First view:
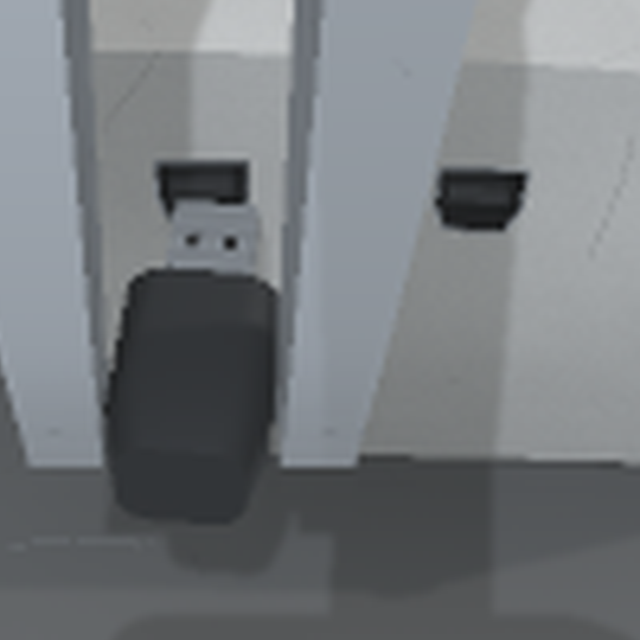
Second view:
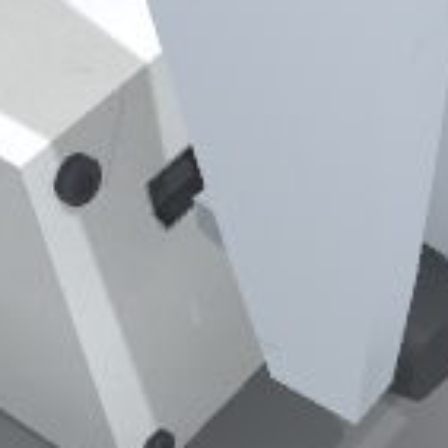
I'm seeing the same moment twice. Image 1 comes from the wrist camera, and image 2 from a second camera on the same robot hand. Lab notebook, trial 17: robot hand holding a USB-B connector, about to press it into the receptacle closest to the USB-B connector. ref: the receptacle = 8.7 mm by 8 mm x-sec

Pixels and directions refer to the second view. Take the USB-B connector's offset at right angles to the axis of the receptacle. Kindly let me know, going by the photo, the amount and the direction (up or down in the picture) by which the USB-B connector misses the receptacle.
Up, 0.8 mm
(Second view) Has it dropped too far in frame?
No
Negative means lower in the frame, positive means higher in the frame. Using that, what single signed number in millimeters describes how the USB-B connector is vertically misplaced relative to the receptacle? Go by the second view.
+0.8 mm
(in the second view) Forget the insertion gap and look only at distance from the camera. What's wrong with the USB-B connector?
Too far from the camera.
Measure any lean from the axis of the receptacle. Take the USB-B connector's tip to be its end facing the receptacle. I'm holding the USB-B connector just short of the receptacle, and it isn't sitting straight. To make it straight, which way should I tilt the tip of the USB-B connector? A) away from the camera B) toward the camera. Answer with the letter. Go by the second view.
B
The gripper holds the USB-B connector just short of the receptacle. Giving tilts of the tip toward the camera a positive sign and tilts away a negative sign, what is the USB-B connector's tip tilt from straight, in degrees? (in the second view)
-3°
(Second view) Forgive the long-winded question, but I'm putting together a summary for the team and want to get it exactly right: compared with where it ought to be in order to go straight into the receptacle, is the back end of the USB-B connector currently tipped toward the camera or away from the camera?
Toward
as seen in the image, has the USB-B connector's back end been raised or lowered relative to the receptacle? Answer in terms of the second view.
it's been lowered.
